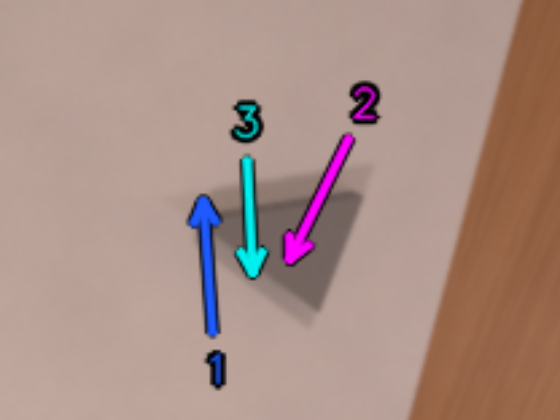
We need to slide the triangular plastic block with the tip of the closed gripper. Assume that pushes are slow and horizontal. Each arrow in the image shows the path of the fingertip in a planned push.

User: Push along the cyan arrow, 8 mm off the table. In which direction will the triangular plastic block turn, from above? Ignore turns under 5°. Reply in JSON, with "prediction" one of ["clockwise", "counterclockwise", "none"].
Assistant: {"prediction": "counterclockwise"}
